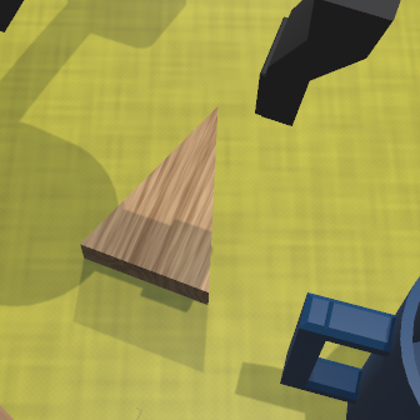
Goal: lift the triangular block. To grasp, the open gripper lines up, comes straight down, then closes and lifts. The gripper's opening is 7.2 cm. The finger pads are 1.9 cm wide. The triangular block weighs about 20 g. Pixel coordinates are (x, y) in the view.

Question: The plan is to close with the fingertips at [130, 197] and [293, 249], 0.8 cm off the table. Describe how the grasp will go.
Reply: A finger hits the triangular block on the way in.
